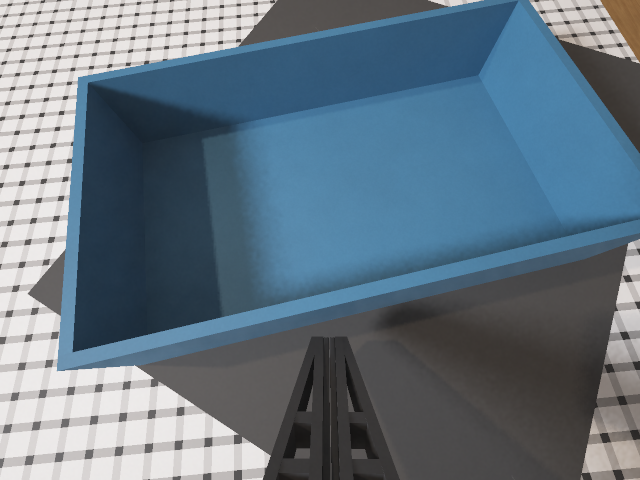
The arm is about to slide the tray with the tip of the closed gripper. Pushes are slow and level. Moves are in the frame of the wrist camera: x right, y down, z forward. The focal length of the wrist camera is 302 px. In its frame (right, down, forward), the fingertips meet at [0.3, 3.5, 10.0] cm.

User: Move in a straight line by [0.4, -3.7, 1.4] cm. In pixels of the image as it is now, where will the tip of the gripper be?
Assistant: [337, 234]

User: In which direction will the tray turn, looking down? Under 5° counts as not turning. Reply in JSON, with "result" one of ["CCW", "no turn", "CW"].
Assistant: {"result": "no turn"}

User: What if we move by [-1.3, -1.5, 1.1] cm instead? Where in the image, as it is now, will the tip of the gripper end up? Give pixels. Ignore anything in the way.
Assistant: [294, 294]
